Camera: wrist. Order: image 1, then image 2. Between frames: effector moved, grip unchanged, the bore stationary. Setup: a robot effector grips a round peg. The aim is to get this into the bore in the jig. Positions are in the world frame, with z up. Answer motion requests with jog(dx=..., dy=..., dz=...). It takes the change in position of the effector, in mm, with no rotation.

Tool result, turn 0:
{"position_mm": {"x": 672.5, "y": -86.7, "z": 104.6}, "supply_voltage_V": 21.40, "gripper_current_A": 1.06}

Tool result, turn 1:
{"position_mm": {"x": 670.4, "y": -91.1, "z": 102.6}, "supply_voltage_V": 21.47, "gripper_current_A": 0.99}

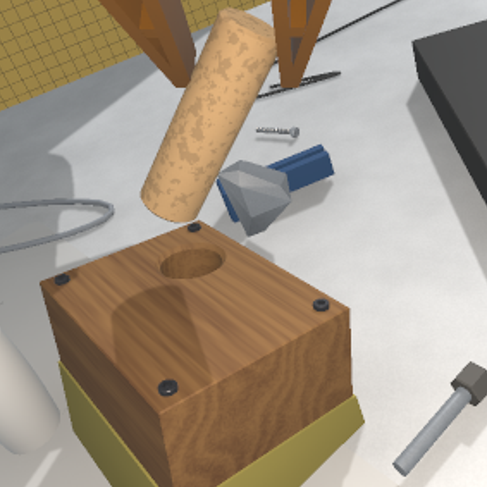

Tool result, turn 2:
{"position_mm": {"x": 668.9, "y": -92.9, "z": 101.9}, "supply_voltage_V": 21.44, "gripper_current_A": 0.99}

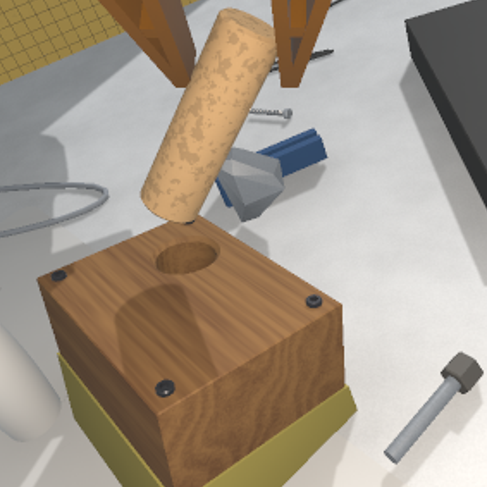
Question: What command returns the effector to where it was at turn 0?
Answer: jog(dx=3.6, dy=6.2, dz=2.7)
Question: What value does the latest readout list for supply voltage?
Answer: 21.44 V
